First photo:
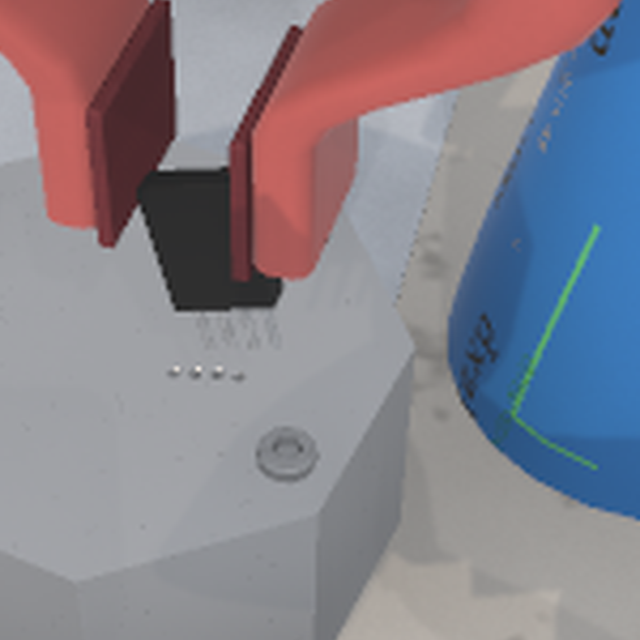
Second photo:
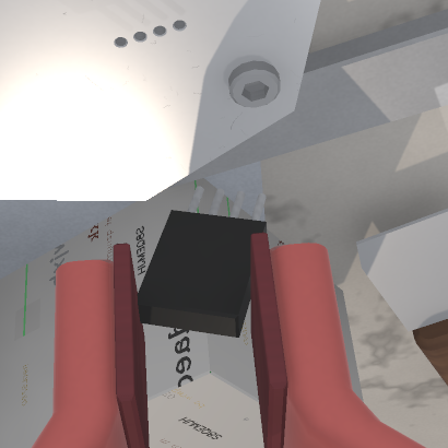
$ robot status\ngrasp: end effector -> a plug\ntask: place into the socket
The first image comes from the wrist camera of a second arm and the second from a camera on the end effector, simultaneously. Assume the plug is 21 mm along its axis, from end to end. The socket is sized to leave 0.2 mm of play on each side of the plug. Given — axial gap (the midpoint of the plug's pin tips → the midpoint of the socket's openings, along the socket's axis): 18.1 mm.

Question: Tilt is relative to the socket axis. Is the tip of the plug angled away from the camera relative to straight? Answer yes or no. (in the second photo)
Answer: yes
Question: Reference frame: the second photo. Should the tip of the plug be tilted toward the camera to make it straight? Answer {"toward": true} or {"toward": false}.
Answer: {"toward": true}
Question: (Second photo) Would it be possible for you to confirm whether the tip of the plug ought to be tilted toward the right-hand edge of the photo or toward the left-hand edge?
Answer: It ought to be tilted toward the left-hand edge.
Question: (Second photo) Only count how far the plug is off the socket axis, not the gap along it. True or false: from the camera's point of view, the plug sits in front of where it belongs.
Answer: False
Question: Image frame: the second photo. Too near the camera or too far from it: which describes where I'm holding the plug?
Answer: Too far from it.
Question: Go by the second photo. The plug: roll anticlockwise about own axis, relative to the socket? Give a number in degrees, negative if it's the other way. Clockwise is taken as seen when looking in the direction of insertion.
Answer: -12.9
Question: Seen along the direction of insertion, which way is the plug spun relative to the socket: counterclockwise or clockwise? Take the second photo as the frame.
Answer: It's spun clockwise.
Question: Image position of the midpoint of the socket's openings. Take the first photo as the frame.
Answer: (206, 374)
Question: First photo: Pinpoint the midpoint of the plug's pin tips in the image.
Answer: (244, 347)
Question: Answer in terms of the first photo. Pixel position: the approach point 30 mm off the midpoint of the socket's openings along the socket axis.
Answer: (198, 187)
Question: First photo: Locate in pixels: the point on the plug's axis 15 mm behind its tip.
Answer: (206, 227)
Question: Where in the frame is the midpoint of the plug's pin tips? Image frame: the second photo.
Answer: (230, 193)
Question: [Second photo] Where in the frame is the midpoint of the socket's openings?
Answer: (150, 34)
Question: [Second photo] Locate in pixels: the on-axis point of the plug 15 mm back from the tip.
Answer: (200, 280)
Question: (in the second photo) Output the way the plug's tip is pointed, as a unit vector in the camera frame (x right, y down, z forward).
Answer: [0.24, -0.70, 0.68]
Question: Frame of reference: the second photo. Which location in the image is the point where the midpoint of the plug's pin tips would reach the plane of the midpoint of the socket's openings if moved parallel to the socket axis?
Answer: (218, 86)
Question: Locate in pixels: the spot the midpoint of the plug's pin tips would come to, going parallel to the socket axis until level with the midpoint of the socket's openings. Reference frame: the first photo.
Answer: (246, 454)
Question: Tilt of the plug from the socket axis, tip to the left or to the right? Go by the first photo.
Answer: Right
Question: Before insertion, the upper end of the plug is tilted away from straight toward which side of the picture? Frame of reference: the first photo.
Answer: Left
